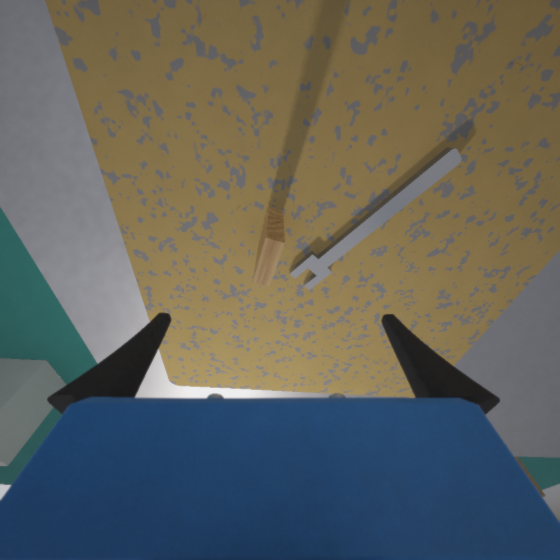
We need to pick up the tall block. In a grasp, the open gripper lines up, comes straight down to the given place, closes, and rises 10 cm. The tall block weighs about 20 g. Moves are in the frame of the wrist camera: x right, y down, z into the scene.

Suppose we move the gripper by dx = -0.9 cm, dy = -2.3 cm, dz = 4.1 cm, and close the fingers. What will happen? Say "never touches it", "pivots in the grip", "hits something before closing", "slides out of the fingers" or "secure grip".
never touches it
